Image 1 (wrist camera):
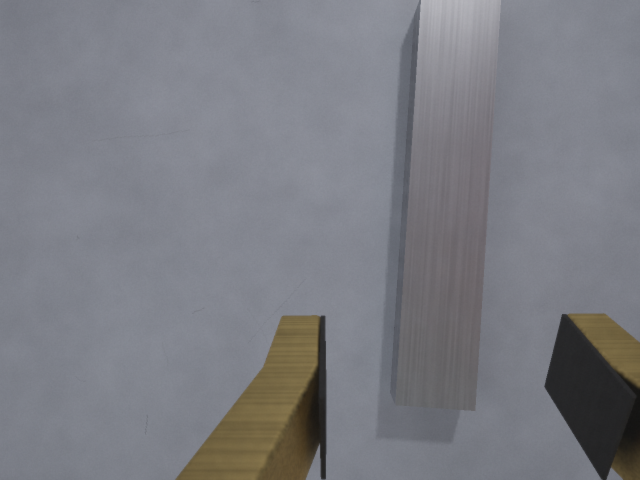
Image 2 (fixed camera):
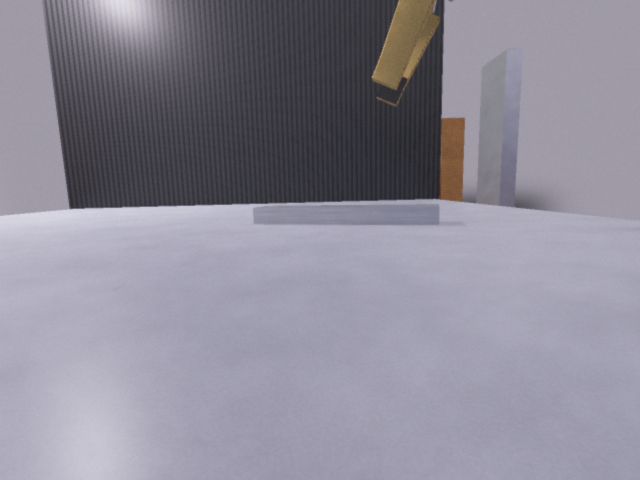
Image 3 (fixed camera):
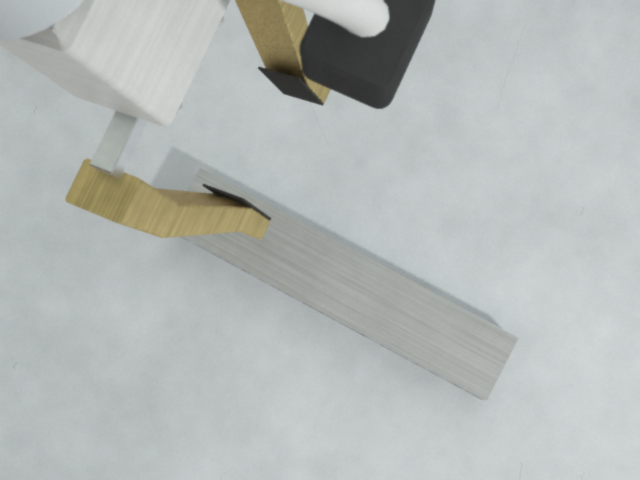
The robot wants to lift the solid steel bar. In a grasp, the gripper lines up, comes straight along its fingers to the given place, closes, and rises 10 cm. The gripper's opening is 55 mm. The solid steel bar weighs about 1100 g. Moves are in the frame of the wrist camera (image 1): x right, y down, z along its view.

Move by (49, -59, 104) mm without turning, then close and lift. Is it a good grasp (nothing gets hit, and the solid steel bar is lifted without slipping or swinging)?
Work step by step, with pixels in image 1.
Open fingertips: (425, 175) and (541, 173)
Their height above the table: 20 mm
Way in: a finger hits the solid steel bar at (408, 199).
Answer: No
